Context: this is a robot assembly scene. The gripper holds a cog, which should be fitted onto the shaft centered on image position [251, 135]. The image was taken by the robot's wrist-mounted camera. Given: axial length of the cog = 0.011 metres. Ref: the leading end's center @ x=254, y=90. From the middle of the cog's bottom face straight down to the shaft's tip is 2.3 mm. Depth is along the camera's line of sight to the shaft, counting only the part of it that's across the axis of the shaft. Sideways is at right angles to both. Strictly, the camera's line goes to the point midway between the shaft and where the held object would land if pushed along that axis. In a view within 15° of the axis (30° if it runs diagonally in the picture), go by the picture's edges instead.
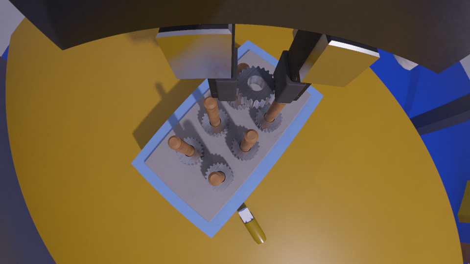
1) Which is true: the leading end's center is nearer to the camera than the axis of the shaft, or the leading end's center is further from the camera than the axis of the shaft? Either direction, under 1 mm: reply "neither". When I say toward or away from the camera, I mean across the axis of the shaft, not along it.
further

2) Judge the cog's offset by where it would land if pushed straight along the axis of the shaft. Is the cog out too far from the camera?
Yes

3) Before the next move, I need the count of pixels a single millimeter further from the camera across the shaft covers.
1.6

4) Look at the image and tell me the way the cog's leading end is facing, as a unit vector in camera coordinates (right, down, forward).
[-0.03, 0.20, 0.98]

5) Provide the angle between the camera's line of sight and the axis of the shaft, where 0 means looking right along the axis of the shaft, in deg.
13 degrees

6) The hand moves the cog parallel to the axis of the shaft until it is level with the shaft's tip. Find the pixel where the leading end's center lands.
x=253, y=92

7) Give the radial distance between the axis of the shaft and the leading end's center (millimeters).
28.6 mm
